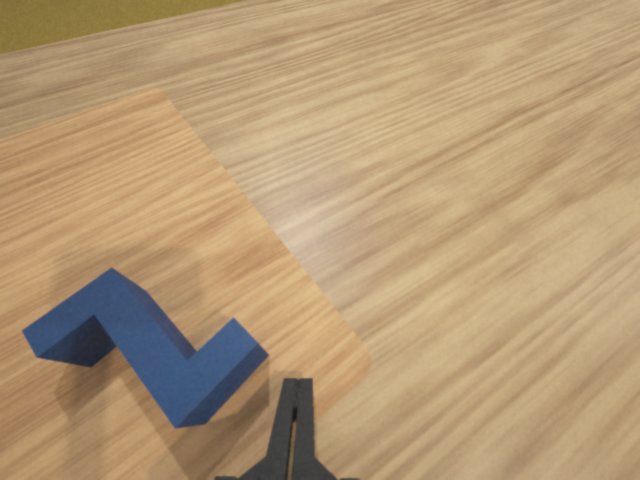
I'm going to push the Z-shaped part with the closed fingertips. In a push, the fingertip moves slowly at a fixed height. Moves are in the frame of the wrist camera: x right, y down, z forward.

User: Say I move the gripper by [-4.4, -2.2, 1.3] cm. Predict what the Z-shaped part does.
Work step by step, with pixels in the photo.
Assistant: The push goes from [298, 385] to [218, 333].
In the photo, it goes mostly left.
The center of mass is at [157, 344]. Projected to the push's height, it's at [166, 347].
The push's line passes above the center of mass.
Pushing left, above the center of mass, turns it counterclockwise.
Answer: It slides, and turns counterclockwise by about 15° (seen from above).
